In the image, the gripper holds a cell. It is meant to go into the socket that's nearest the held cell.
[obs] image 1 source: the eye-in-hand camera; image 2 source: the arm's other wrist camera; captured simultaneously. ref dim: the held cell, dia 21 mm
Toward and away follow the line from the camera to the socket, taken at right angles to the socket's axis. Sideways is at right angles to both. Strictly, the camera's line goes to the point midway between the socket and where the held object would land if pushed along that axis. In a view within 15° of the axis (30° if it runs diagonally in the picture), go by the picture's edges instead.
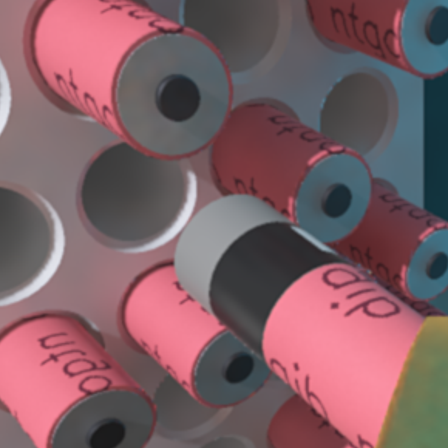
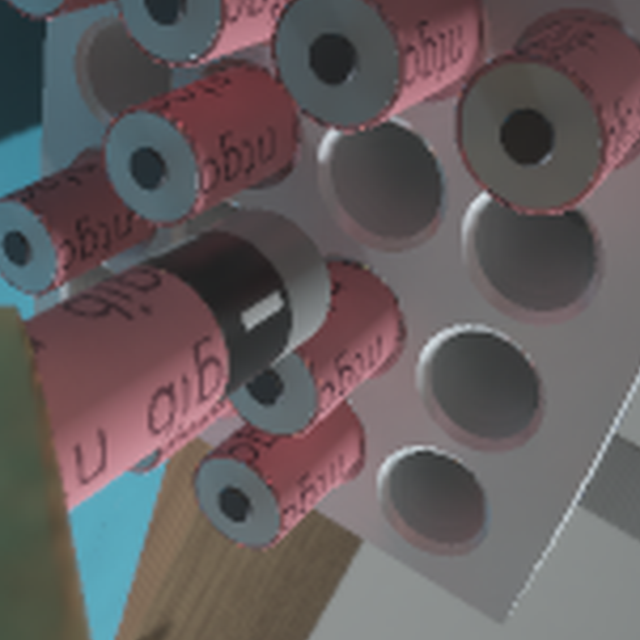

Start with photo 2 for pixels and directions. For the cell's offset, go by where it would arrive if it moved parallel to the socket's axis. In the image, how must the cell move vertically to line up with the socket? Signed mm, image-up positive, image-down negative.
+2.3 mm

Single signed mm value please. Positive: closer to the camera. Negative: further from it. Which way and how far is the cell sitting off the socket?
-3.0

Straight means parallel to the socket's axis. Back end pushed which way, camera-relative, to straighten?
Away from the camera.

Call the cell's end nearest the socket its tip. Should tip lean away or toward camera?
toward

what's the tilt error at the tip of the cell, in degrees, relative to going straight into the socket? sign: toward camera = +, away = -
-2.3°

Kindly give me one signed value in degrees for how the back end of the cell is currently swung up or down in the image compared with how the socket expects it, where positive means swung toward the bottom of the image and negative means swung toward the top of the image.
-1.9°

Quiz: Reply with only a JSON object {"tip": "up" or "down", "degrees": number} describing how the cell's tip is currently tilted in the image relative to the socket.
{"tip": "down", "degrees": 1.9}
